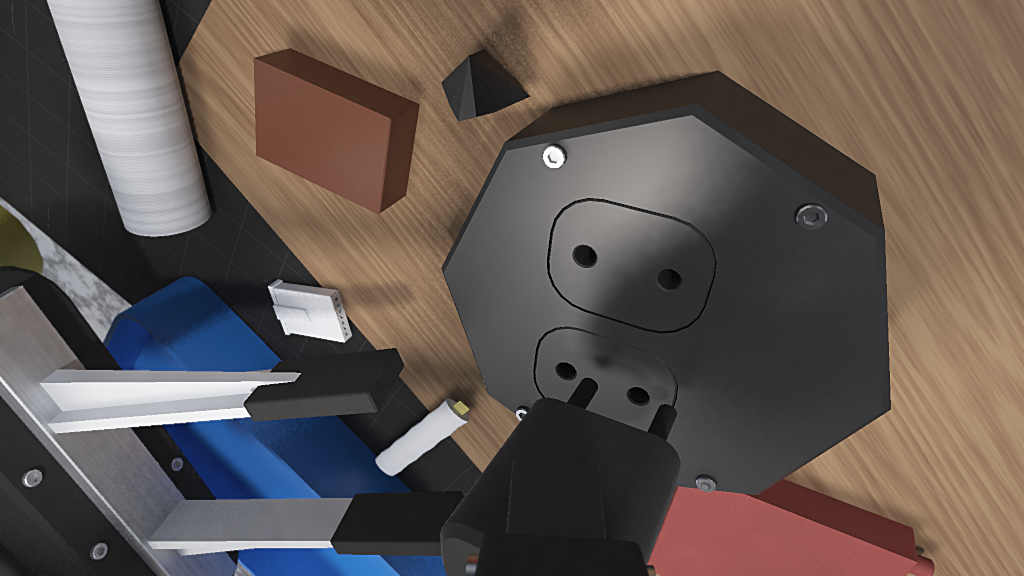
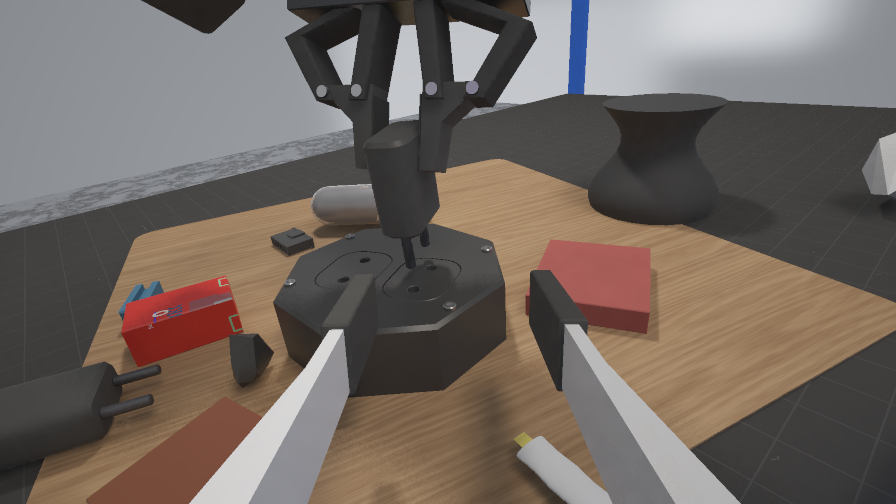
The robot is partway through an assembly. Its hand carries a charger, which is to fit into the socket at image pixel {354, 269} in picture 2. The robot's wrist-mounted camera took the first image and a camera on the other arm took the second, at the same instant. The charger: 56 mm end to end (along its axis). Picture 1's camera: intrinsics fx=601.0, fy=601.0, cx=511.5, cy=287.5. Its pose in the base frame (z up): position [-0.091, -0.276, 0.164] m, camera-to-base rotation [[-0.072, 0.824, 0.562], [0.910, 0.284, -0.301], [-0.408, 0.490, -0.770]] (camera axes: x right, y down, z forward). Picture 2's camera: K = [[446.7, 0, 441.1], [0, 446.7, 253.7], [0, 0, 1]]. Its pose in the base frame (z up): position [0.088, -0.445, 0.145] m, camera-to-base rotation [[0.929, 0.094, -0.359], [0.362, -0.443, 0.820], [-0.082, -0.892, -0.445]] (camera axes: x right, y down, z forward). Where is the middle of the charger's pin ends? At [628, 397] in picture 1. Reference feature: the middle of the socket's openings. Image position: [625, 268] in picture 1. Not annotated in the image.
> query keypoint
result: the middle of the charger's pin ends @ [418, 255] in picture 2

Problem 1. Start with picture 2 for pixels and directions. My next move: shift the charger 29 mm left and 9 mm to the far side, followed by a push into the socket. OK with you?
Not yet. Swing the charger's back end 3 deg right and 3 deg to the far side, pivoting on its tip. Turn it 4 deg clockwise, as seen from its back end. Then make that move, and guide it straight in.
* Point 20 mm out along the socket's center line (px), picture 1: [598, 316]
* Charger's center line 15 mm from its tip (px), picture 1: [605, 437]
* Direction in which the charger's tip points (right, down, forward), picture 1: [0.47, -0.45, 0.76]
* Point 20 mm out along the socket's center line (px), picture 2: [346, 229]
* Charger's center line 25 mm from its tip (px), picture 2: [409, 204]
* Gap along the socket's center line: 6 mm
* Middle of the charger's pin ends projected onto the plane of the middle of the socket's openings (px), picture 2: [420, 268]
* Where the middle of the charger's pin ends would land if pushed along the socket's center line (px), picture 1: [634, 380]
